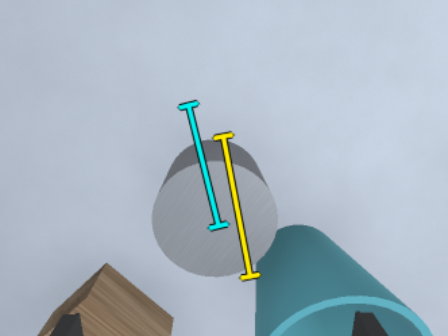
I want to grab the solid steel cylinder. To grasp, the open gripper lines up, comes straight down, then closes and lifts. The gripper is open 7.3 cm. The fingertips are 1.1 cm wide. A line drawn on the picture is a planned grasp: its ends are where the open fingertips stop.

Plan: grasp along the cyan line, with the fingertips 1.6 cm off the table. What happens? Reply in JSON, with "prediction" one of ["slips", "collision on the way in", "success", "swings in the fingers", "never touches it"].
{"prediction": "collision on the way in"}
